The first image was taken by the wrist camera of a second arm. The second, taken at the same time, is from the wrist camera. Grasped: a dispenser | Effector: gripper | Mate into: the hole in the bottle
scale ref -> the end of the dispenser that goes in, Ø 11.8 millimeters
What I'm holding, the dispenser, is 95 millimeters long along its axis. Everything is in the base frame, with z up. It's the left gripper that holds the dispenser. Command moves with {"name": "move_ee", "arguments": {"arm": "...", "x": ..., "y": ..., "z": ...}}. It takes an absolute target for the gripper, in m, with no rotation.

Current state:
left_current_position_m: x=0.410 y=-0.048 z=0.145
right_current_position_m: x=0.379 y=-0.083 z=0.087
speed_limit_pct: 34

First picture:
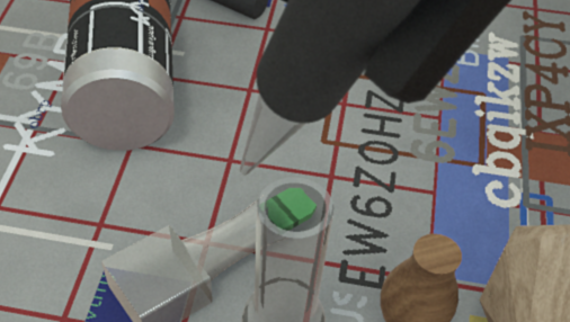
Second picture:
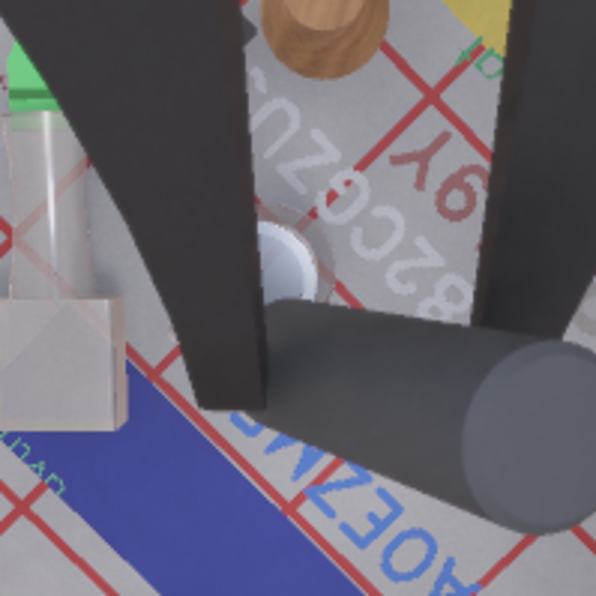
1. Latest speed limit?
34%
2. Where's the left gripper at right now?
x=0.410 y=-0.048 z=0.145
